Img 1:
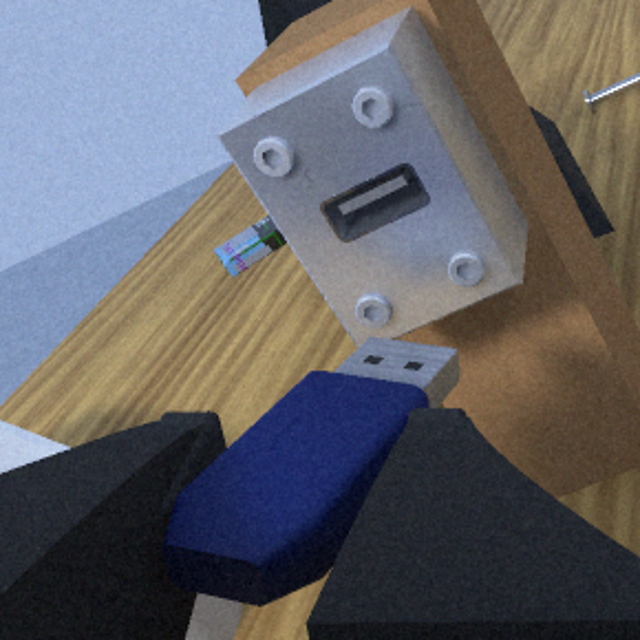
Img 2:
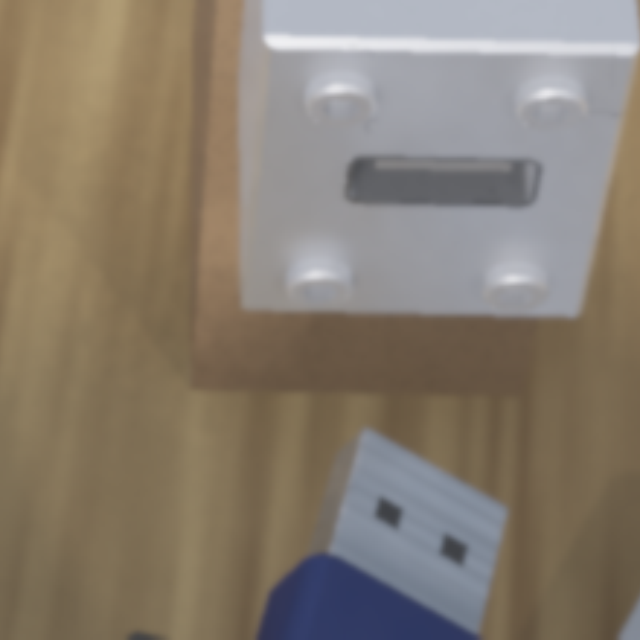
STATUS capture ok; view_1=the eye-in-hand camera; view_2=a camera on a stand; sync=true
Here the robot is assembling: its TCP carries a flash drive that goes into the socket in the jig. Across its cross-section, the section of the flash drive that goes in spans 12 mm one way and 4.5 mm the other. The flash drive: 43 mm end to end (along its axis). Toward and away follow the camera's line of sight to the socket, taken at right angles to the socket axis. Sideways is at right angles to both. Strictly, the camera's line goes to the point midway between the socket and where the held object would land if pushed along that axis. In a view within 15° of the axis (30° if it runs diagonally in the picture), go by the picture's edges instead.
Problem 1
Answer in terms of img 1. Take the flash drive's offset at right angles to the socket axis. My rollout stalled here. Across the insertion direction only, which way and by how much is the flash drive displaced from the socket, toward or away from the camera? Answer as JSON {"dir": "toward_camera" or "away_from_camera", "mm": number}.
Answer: {"dir": "away_from_camera", "mm": 11.1}
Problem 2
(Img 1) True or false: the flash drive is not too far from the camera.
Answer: False
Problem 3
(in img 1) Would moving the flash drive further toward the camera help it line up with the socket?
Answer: Yes
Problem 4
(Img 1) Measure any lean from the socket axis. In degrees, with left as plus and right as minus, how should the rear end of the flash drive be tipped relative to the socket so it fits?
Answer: -16.5°
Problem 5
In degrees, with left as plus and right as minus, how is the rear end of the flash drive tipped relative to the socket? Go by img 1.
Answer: +16.5°
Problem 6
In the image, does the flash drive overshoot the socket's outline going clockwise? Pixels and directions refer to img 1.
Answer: Yes.
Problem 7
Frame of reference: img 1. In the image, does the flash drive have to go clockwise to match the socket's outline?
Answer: No.
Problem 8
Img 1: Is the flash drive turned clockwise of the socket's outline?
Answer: Yes.
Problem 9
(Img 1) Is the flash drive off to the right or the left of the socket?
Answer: It's off to the right.
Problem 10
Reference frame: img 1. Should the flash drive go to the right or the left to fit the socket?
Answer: It should go to the left.
